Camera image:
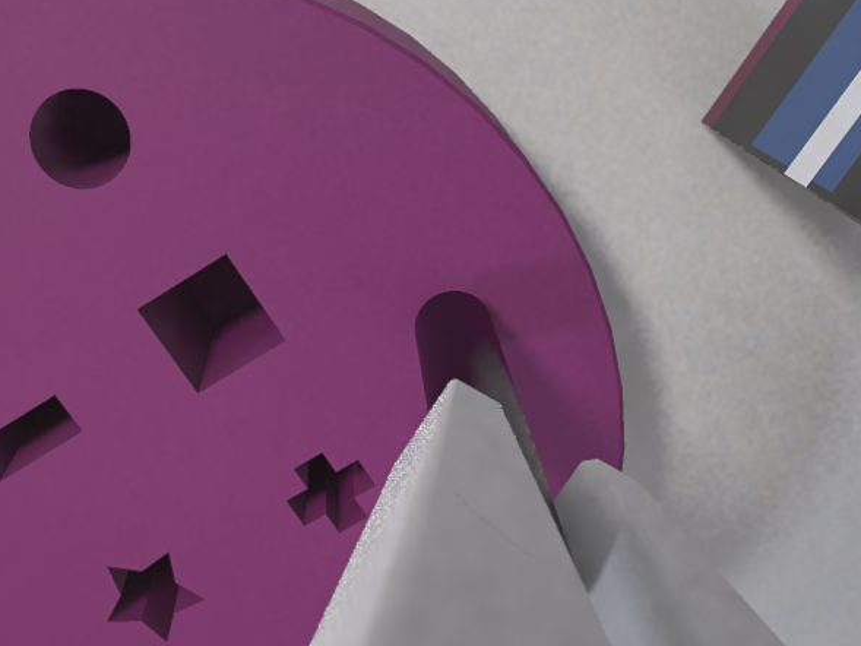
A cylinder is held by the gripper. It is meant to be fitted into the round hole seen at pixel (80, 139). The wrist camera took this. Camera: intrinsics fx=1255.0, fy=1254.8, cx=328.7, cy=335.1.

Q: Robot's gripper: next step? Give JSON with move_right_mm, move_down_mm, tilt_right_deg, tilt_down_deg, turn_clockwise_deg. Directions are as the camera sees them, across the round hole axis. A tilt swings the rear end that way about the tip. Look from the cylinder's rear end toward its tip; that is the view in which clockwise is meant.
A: {"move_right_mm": -35.6, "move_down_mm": -17.7, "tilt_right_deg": 0, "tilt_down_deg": -1, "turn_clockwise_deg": 0}
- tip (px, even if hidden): [452, 323]
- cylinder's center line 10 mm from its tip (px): [461, 362]
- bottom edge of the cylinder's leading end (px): [451, 349]
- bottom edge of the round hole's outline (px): [83, 189]
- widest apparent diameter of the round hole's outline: 105 px
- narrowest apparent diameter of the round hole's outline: 97 px
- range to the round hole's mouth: 12.2 cm
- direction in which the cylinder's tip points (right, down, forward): [0.01, -0.36, 0.93]
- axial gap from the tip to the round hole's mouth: 0.2 cm
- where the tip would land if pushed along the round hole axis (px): [450, 317]
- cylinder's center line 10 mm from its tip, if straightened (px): [462, 359]
